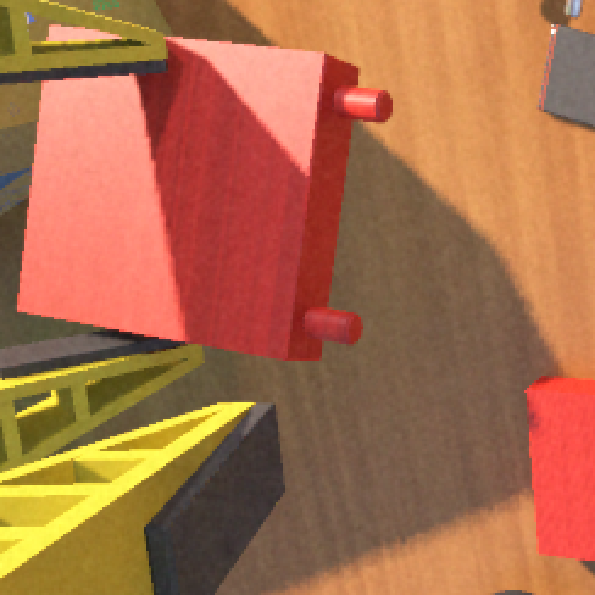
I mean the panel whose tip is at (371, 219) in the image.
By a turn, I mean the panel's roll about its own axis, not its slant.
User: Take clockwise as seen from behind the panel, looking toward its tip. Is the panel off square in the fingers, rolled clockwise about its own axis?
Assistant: no
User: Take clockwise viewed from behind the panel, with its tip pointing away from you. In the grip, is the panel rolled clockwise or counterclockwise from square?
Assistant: counterclockwise
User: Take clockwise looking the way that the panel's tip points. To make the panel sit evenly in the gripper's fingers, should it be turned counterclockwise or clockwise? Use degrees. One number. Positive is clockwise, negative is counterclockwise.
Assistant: 20
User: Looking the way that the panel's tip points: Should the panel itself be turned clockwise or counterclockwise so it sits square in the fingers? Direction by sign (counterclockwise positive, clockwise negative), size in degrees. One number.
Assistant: -20
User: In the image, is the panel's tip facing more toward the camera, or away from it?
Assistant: toward
